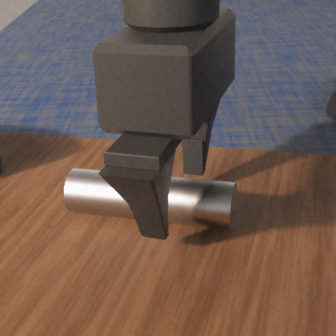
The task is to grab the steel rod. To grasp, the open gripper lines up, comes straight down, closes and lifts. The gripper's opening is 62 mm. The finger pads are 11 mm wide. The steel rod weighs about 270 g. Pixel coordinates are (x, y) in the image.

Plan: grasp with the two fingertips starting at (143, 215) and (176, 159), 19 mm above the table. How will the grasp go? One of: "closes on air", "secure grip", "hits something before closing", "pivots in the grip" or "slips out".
slips out
